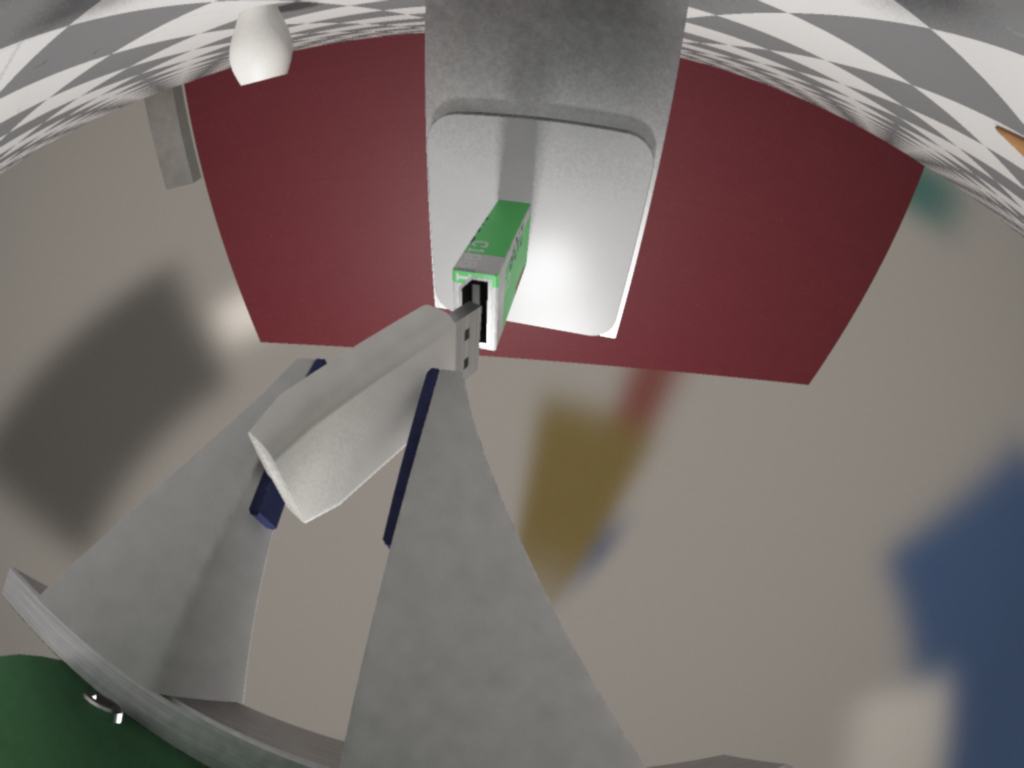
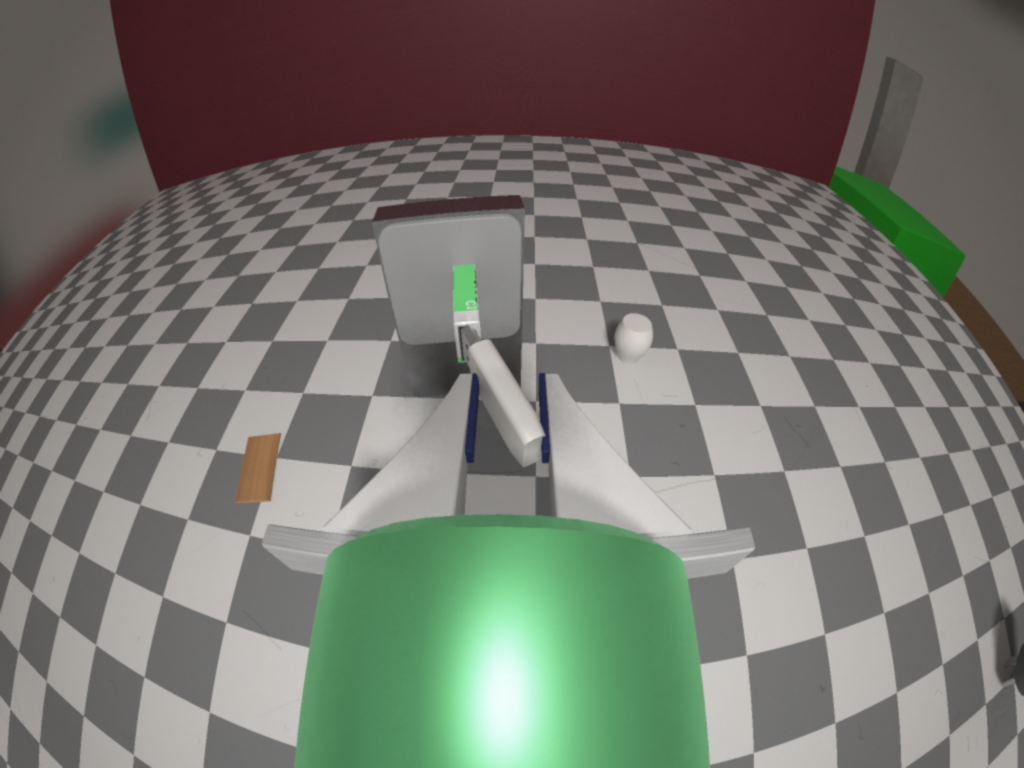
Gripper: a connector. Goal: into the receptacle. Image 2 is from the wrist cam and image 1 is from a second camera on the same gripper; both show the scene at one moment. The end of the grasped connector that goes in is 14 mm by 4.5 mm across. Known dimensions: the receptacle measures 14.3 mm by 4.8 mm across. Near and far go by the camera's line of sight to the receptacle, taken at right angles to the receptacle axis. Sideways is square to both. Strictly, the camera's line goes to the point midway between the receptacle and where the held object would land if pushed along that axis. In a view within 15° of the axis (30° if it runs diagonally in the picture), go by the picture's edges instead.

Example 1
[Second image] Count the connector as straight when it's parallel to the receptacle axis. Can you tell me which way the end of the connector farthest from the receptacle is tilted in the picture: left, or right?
Right
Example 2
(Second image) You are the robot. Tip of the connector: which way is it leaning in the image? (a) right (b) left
b
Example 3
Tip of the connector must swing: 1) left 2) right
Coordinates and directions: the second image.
2
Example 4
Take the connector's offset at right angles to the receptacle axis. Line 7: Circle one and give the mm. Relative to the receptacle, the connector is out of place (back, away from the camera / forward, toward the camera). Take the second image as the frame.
Forward, toward the camera, 3.4 mm
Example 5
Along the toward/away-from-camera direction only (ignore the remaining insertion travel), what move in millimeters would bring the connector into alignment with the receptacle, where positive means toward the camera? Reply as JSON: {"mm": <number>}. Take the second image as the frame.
{"mm": -3.4}
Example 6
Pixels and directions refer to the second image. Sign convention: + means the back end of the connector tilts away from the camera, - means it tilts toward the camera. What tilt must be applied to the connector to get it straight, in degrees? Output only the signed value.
-7
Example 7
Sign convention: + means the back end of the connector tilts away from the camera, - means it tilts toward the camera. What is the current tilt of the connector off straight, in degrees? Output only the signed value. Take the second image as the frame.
+7
